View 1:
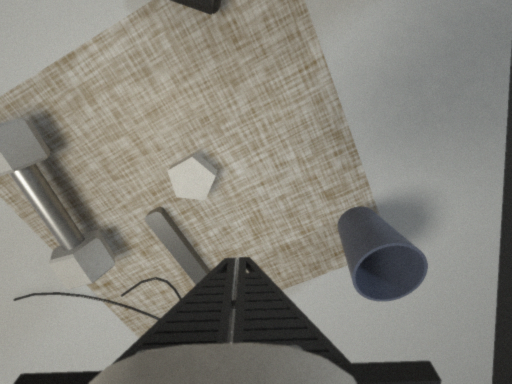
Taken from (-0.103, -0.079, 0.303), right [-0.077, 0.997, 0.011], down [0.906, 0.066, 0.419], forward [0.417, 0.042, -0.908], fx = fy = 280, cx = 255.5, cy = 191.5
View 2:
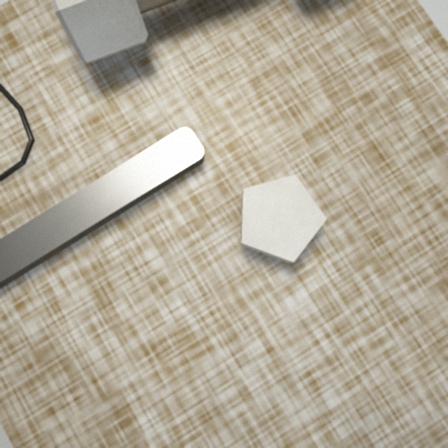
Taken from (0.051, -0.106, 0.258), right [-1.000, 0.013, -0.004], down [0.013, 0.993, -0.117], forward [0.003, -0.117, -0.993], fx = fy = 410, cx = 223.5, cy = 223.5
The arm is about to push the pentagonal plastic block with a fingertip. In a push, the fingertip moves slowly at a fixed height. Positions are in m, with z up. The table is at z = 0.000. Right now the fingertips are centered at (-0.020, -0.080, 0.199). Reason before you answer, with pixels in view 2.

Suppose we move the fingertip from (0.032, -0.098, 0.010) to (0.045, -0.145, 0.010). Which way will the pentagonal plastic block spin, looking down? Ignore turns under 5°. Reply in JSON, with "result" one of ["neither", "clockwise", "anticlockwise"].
Center of mass: (278, 219)
Path: (257, 285) to (235, 207)
Looking along the push, its line passes 0.023 m left of the center of mass.
Pushing on the left turns it clockwise.
Answer: {"result": "clockwise"}
